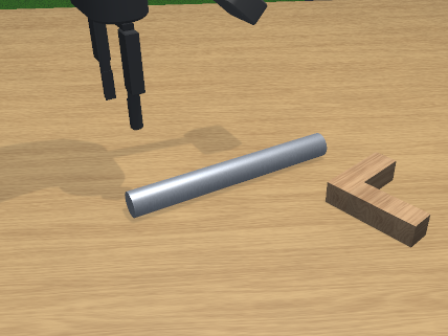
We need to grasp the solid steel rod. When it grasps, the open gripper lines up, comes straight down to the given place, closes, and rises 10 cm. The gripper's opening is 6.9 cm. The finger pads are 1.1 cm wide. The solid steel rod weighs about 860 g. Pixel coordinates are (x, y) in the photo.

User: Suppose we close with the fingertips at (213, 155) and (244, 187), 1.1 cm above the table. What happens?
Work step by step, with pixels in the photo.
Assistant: Way in: clear.
The fingers overlap it by 1.5 cm from their tips.
Width at the pads: 2.5 cm
Once gripped, the pads press on it head-on.
Weight: about 860 g
Center of mass: (232, 172), 0.1 cm horizontally from the middle of where it's gripped
The pads can hold that.
Answer: It's held firmly, and lifts cleanly.
